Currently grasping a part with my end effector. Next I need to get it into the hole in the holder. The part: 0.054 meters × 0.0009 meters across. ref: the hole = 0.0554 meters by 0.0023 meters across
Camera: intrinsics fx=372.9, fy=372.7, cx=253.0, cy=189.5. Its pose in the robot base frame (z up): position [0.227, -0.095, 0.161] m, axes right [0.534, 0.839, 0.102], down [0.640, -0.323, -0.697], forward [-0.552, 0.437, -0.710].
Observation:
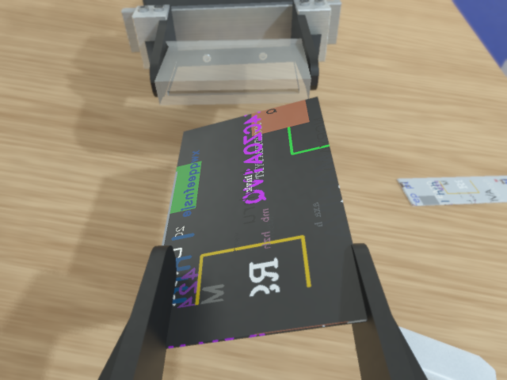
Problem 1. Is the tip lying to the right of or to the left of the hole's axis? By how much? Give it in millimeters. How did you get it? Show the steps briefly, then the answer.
Tip at (248, 115), hole at (233, 92)
Gap along the axis ≈ 17.8 mm
Pushed straight in, it lands at (248, 92)
Its miss has a component of 15.5 px to the right
Scale that way ≈ 2.38 px/mm
Offset = 15.5 / 2.38 = 6.5 mm
Final answer: Right, 6.5 mm
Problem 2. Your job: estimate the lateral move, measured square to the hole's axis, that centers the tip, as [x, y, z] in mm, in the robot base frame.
[-3.5, -5.5, -0.6]
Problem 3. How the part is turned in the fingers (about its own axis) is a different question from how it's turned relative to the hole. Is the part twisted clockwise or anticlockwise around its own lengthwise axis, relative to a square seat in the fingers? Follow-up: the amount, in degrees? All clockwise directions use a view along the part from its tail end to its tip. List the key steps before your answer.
Across its tip, its midline runs from (187, 131) to (314, 97)
Square in the fingers, that would run from (182, 116) to (314, 113)
So it's rolled about 16° anticlockwise
Final answer: Anticlockwise, 16°
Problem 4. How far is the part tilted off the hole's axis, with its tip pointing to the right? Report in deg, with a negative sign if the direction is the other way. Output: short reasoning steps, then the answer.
Tip at (248, 115)
50 mm back along its center line: (248, 214)
If it were straight, that would be at (246, 208)
The difference has a component of 2.7 px to the right
At about 3.45 px/mm, that's 2.7 / 3.45 = 0.8 mm
Its tail end leans asin(0.8 / 50) = 1° that way, so its tip points to the left
Final answer: -1
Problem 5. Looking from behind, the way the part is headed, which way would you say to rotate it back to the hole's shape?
Clockwise.
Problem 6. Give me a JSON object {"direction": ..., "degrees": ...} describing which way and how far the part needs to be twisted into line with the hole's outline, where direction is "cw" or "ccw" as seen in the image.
{"direction": "cw", "degrees": 16}
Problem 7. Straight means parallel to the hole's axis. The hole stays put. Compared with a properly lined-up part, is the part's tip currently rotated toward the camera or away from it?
The tip is rotated 3° toward the camera.
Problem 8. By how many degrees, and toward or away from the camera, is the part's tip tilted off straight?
3 degrees, toward the camera.
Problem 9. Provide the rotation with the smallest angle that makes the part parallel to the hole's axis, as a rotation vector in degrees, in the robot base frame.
[-2, -2, -1]
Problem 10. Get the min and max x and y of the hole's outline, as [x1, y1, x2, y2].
[167, 88, 299, 95]
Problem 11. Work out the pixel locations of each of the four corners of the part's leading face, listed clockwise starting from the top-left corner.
(186, 130), (314, 96), (314, 98), (187, 132)
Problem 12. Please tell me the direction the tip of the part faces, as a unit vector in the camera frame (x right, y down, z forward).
[-0.01, -0.72, 0.69]
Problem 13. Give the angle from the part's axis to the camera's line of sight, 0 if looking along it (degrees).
35°
